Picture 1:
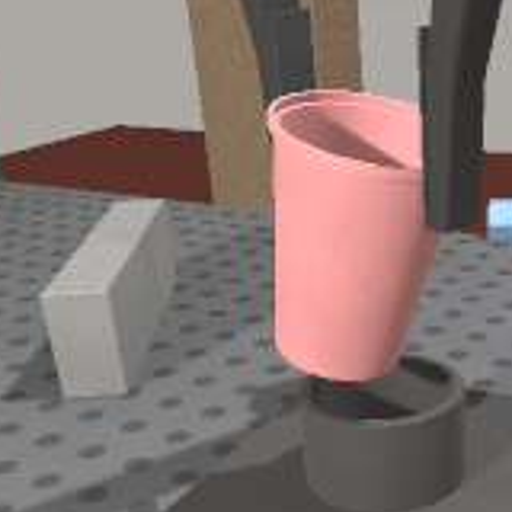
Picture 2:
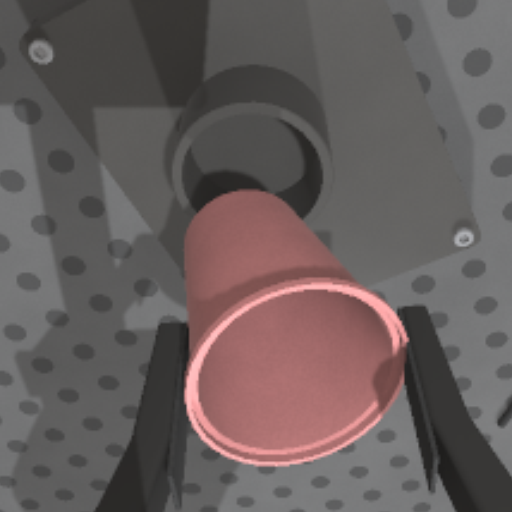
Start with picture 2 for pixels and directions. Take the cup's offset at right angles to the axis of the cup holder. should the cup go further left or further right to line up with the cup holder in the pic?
further right
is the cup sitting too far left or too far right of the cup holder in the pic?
too far left
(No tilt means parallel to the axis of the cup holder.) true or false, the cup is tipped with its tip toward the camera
false
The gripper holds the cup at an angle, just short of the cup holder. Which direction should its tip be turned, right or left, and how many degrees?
Right, 14 degrees
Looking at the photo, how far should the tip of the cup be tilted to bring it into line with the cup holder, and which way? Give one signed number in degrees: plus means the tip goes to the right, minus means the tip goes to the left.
14°
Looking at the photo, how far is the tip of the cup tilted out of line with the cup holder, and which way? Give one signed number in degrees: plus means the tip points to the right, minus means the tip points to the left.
-14°
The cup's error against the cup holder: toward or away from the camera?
Away
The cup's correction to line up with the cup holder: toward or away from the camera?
Toward
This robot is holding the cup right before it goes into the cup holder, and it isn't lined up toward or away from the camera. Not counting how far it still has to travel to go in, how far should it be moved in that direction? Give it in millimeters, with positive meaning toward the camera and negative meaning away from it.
+11.0 mm
